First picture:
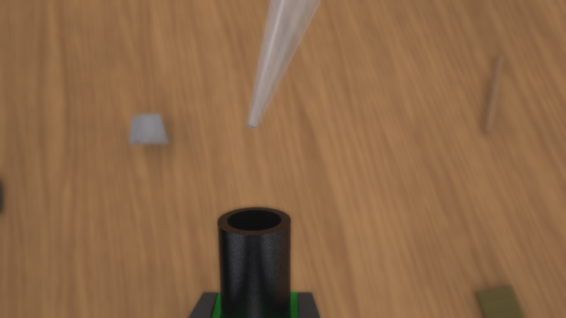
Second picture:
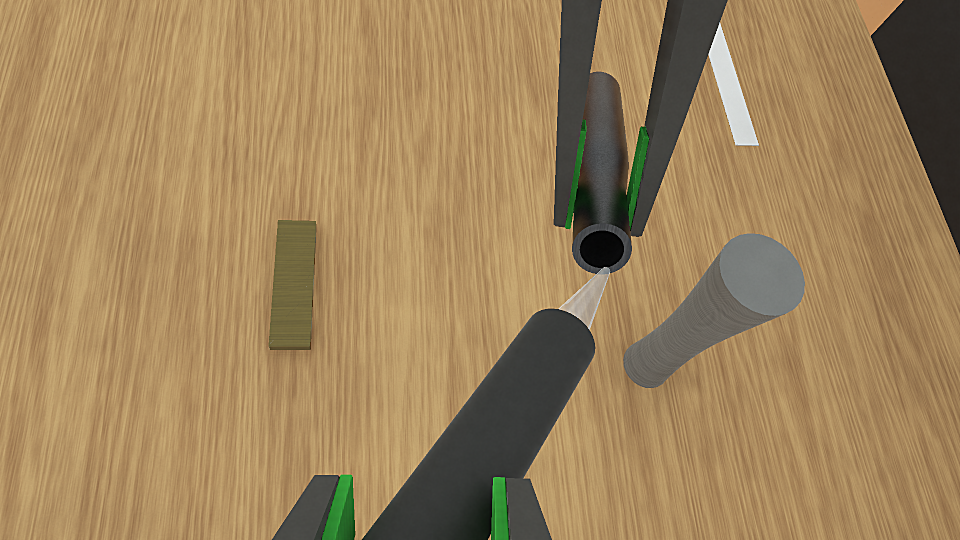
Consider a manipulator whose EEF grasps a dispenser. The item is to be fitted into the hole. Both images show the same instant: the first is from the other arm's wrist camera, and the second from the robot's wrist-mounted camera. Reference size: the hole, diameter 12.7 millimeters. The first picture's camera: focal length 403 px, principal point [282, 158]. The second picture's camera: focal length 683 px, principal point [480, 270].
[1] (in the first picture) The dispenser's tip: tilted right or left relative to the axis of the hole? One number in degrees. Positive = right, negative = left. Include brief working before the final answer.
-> Tip at [252, 126]
20 mm back along its center line: [285, 27]
If it were straight, that would be at [250, 21]
The difference has a component of 35.1 px right
At about 5.29 px/mm, that's 35.1 / 5.29 = 6.6 mm
Its rear end leans asin(6.6 / 20) = 19° that way, so its tip points left
So: -19
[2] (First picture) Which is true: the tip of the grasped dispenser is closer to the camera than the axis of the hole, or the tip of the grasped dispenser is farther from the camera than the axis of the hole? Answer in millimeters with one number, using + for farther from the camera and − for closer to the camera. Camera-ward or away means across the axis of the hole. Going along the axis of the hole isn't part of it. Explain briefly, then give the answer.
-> The first picture: tip at [252, 126], hole at [254, 219]
The second picture: tip at [606, 270], hole at [601, 249]
Let g be the gap along the axis, d the offset away from the first picture's camera, and s the offset to the right in the first picture
s ≈ -0.1 mm
In the first picture it looks 18.5 mm out along the axis: 0.92 g + 0.38 d = 18.5
In the second picture it looks 5.4 mm out along the axis: 0.51 g + 0.86 d - 0.1 s = 5.4
Solving: g = 23.2 mm, d = -7.5 mm
So: -7.5
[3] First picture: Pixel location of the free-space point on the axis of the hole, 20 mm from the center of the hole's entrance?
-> [252, 134]
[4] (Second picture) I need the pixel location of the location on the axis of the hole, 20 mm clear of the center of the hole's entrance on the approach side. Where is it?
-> [602, 288]
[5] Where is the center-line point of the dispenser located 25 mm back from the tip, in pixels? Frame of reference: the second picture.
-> [571, 322]
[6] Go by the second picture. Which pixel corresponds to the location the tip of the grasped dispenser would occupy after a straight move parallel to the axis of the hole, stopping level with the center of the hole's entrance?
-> [604, 227]
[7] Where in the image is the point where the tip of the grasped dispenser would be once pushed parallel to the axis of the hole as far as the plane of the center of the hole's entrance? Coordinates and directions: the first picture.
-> [253, 233]
